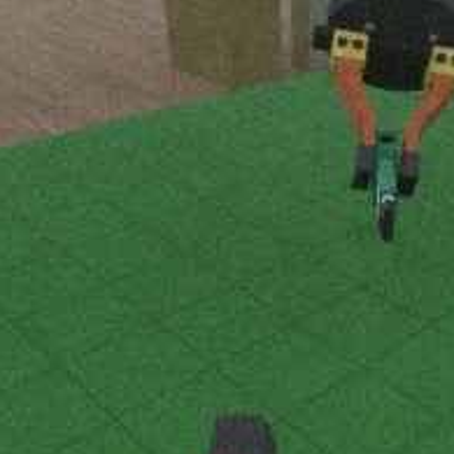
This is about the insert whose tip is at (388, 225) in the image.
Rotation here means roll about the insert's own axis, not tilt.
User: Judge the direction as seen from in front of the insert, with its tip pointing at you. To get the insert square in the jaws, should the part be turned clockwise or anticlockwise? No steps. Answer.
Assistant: Clockwise
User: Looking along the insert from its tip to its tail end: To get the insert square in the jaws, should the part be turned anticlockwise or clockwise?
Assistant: Clockwise
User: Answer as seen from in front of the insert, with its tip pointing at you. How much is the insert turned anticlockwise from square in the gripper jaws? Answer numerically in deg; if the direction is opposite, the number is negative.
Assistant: 7
